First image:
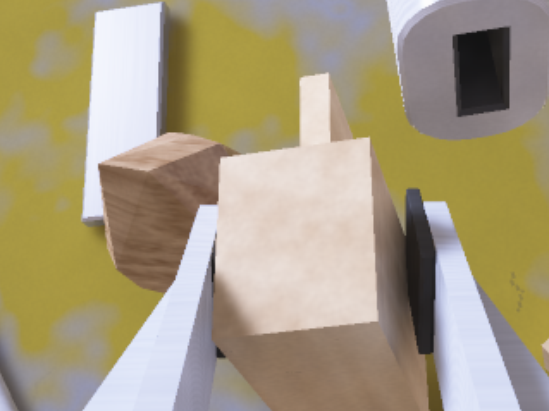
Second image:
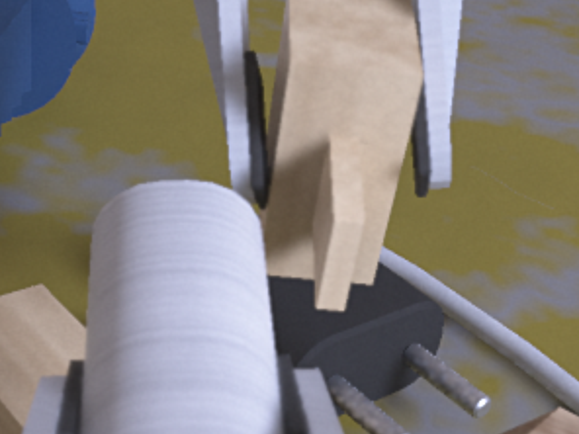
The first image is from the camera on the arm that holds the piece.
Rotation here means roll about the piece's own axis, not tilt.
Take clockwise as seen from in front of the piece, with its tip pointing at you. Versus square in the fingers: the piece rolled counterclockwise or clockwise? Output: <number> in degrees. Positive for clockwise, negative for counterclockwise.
+13
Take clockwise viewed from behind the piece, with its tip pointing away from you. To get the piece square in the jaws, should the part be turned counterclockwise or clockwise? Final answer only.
Clockwise
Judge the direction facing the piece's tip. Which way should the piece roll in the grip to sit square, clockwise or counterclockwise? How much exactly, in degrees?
Counterclockwise, 13°
